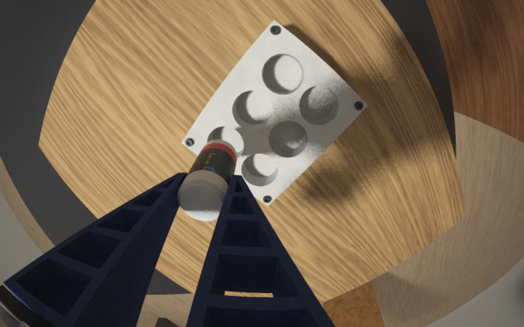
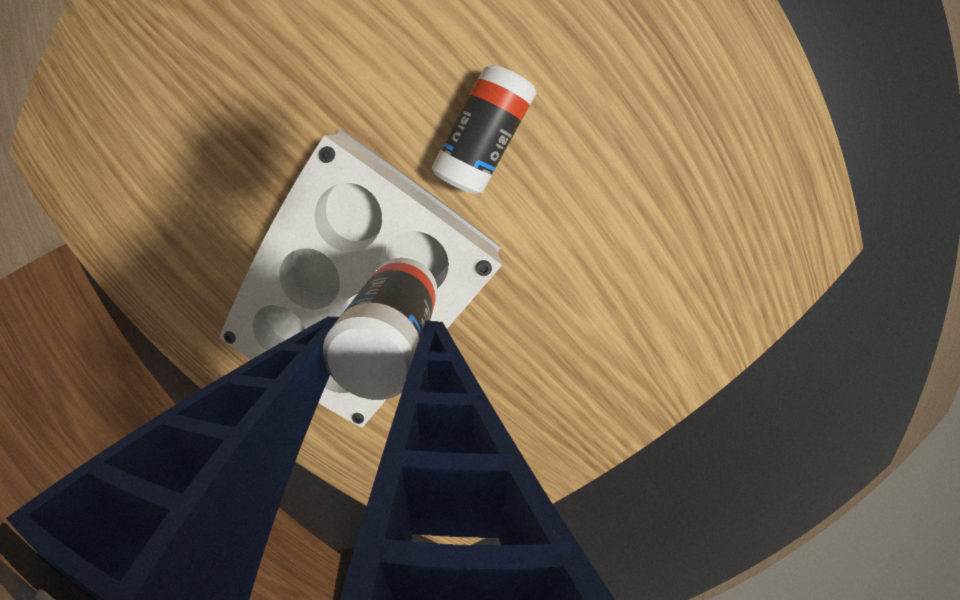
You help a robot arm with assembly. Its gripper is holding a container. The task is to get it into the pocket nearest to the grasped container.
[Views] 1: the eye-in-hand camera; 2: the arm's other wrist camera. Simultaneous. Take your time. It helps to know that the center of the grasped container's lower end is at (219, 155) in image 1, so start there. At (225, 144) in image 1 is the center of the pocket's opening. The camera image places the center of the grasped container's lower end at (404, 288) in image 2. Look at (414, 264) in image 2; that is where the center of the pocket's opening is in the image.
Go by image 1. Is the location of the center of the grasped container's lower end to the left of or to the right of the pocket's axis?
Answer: right

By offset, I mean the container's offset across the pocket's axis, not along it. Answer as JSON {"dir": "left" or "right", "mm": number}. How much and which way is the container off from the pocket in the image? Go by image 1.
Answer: {"dir": "right", "mm": 1}

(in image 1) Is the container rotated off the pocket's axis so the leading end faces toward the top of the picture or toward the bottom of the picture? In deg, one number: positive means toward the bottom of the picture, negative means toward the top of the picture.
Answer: -2

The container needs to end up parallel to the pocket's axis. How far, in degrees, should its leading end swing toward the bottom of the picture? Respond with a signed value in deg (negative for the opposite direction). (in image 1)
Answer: 2

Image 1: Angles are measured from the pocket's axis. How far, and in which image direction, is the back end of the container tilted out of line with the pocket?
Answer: 4° to the right

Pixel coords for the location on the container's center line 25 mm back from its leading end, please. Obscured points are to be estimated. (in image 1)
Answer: (212, 174)

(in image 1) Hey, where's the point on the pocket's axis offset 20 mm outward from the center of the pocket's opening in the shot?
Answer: (218, 154)

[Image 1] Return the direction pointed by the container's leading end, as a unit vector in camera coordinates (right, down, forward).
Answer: [-0.01, -0.46, 0.89]

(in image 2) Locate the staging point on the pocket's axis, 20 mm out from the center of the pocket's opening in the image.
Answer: (409, 283)

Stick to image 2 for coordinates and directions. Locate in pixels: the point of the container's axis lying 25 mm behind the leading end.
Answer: (389, 317)

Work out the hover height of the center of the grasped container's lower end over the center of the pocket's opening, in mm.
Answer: 23

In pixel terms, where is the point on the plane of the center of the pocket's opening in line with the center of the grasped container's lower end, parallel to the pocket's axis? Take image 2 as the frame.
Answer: (410, 266)

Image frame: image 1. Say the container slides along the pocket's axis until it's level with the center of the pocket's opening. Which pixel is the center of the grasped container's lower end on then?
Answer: (226, 143)
